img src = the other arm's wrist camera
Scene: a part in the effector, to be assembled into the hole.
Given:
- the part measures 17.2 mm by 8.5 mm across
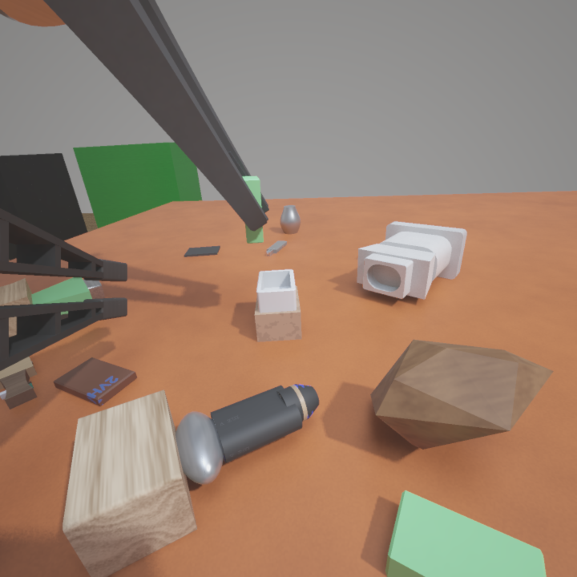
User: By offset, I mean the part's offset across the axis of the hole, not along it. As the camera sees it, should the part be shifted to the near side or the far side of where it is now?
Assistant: the near side
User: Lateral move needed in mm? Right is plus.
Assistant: 9.6 mm
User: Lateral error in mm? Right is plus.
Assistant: -9.6 mm
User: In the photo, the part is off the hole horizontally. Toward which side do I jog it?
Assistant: The right side
